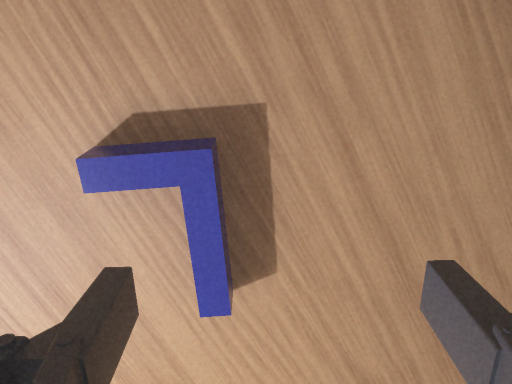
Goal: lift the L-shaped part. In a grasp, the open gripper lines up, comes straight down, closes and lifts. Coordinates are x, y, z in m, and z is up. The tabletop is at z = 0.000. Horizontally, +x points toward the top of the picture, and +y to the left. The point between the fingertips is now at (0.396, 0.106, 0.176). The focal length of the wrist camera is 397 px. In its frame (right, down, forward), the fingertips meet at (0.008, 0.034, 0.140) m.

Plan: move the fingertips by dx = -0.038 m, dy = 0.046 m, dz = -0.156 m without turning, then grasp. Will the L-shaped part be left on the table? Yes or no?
No
